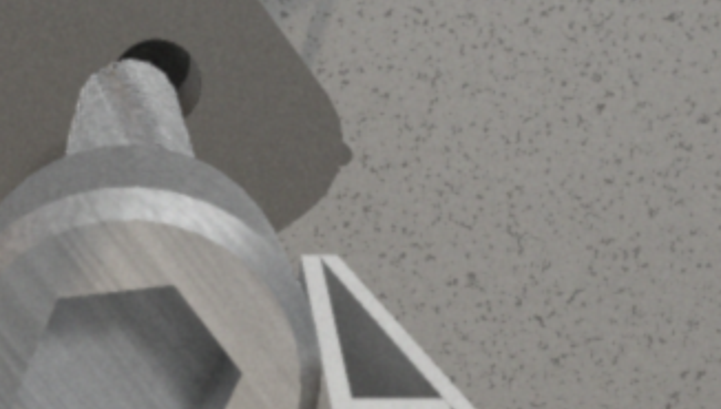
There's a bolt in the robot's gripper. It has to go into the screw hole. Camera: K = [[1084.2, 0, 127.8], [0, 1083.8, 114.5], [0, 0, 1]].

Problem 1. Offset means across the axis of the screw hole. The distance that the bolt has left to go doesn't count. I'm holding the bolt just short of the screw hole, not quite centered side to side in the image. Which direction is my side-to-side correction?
Rightward.
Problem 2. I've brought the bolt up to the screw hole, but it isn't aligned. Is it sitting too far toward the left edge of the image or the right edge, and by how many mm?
The left edge, 6.2 mm
